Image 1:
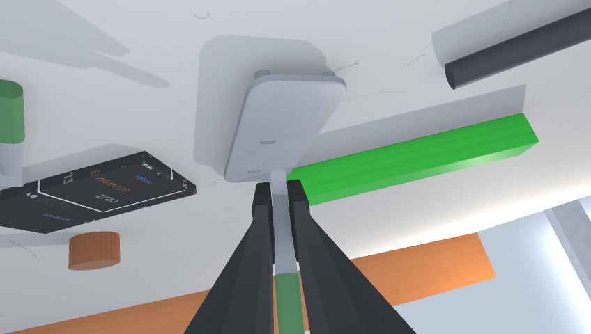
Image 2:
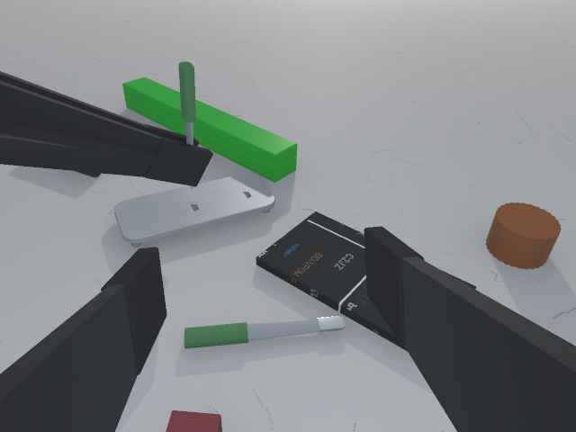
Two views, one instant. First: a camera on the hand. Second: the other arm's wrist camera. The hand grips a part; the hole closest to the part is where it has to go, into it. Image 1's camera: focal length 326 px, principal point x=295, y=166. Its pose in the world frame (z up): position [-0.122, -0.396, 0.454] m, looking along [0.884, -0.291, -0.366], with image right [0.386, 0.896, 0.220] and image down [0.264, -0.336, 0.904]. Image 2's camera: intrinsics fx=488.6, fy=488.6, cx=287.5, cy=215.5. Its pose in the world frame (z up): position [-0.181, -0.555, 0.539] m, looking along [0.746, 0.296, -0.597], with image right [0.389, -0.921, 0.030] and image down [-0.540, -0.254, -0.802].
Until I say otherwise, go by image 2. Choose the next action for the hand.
Tilt the part's back end 3° to the left and 6° away from the viewer, pivoting on its tip. Move the part 1.3 mm toward the viewer. Then push it straight in.
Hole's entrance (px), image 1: x=267, y=142
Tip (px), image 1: x=277, y=170
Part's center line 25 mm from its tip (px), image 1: x=283, y=235
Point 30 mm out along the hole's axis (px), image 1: x=283, y=215
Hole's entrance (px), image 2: x=194, y=207
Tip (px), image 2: x=191, y=185
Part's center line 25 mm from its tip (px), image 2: x=189, y=142
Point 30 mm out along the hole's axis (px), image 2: x=189, y=154
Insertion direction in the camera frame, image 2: [-0.03, 0.80, 0.60]
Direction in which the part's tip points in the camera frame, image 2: [-0.10, 0.74, 0.67]
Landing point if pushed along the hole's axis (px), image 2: x=193, y=205
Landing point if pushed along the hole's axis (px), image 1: x=271, y=142
